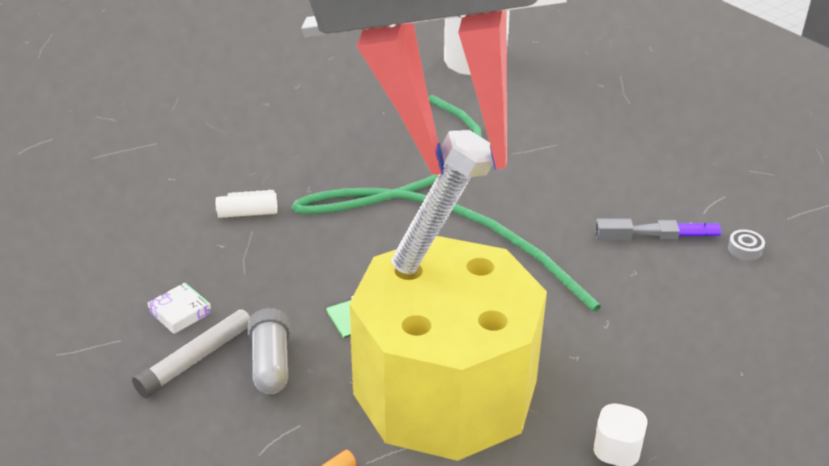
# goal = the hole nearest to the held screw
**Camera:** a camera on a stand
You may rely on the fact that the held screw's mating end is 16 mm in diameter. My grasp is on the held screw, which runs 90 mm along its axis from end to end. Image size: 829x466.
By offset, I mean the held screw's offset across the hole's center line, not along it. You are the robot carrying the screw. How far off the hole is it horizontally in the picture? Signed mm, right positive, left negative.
-2.8 mm

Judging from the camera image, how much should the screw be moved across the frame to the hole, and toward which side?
2.8 mm toward the right

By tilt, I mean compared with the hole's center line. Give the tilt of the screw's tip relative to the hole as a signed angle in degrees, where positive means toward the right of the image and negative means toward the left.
-24.0°

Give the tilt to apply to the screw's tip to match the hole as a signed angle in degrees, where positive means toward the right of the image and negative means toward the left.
+24.0°

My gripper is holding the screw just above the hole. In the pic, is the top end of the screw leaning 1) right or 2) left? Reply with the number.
1

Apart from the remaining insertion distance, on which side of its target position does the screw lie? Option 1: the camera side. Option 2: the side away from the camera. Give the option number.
2

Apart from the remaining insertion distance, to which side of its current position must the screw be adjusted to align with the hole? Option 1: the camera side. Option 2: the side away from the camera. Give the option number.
1
